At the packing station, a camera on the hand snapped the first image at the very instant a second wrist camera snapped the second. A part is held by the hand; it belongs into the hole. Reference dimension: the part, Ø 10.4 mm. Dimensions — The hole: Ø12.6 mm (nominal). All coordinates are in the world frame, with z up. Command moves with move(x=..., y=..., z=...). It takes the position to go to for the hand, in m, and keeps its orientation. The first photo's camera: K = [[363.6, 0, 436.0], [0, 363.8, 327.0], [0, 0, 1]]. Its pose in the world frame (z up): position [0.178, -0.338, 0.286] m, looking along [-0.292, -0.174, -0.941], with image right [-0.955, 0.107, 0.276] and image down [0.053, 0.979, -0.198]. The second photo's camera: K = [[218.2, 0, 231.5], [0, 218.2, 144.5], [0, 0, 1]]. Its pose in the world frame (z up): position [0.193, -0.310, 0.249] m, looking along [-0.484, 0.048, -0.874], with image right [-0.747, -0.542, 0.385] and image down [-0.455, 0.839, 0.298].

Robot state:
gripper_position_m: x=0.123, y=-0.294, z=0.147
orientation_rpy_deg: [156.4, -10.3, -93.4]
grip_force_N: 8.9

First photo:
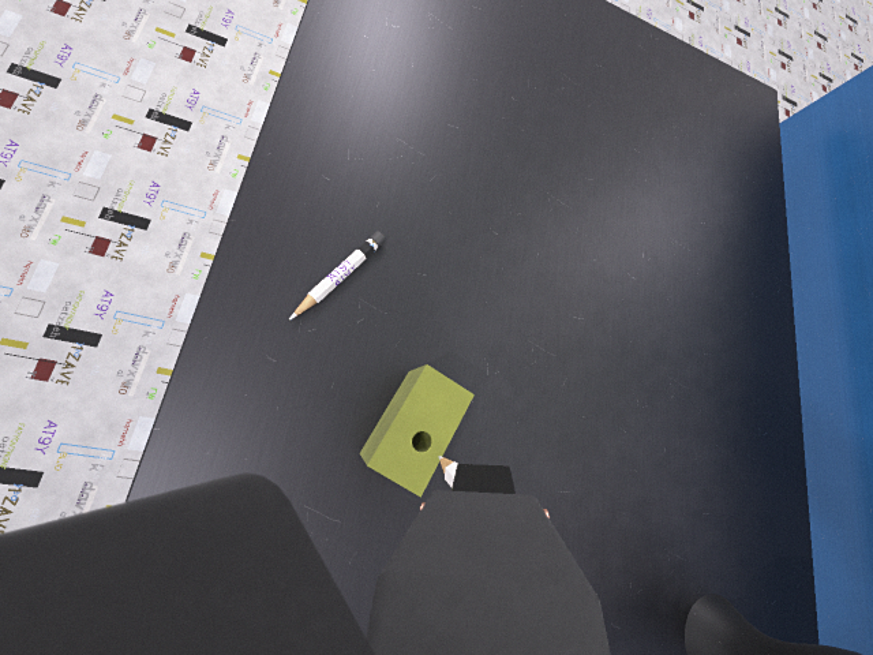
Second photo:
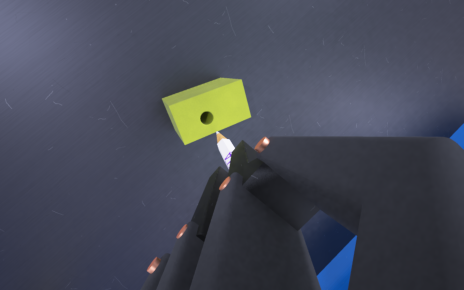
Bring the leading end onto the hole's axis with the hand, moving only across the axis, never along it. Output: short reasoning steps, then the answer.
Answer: Now at x=0.123, y=-0.294, z=0.147
Move by x=0.001, y=-0.005, z=0.000
x: 0.123 + 0.001 = 0.124
y: -0.294 - 0.005 = -0.299
z: 0.147 + 0.000 = 0.147
Answer: move(x=0.124, y=-0.299, z=0.147)
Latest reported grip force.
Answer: 8.9 N
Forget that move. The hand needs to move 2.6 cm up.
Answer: move(x=0.123, y=-0.294, z=0.173)
